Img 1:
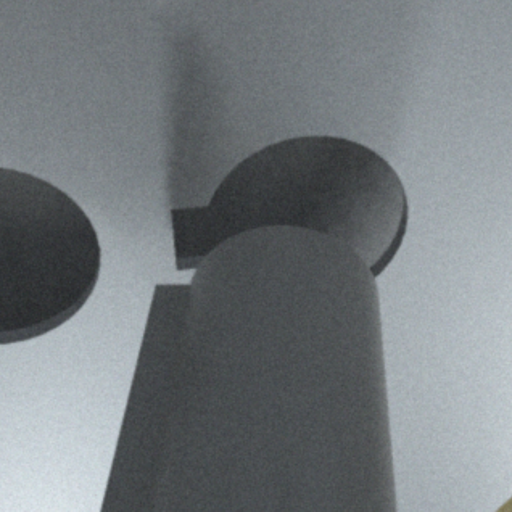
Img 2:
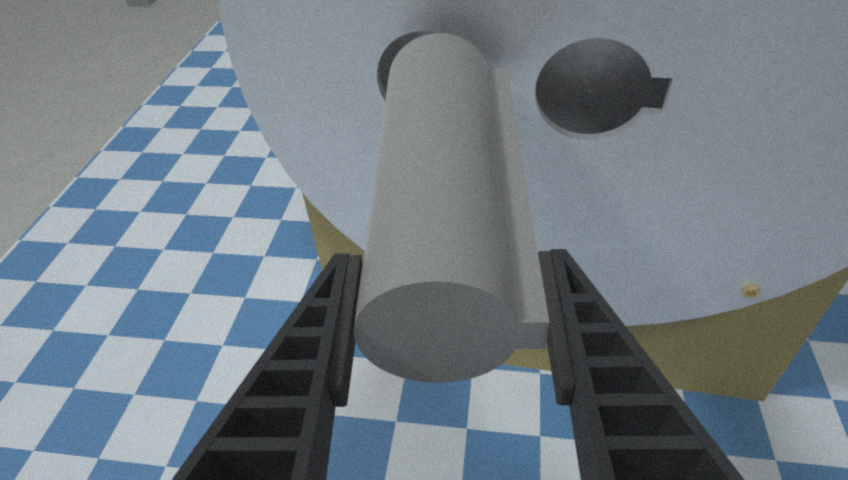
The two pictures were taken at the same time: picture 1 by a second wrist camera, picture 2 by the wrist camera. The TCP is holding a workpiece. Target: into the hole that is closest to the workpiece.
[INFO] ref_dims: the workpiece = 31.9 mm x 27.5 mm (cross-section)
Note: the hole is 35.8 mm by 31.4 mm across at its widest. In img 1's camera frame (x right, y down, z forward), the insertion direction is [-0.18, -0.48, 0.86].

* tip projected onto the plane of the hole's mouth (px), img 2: [445, 64]
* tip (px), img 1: [283, 303]
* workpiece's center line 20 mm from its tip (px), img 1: [278, 407]
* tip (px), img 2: [439, 82]
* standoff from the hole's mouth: 10 mm
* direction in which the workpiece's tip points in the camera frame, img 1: [0.00, -0.49, 0.87]
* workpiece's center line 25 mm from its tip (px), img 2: [438, 133]
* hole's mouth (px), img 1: [307, 226]
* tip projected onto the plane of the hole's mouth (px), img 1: [274, 262]
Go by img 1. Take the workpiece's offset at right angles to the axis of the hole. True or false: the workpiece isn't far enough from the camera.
False
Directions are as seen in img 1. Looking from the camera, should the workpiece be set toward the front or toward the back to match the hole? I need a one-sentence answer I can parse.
It should be set toward the front.
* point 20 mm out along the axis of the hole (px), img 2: [413, 120]
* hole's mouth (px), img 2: [428, 83]
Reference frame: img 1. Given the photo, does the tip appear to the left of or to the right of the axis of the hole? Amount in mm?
6 mm left
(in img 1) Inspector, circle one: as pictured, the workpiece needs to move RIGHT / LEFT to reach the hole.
Right
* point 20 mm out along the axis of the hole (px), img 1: [333, 311]
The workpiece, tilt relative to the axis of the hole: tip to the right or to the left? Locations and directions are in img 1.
right
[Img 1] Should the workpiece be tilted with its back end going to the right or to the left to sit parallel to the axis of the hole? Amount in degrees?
10.4° right
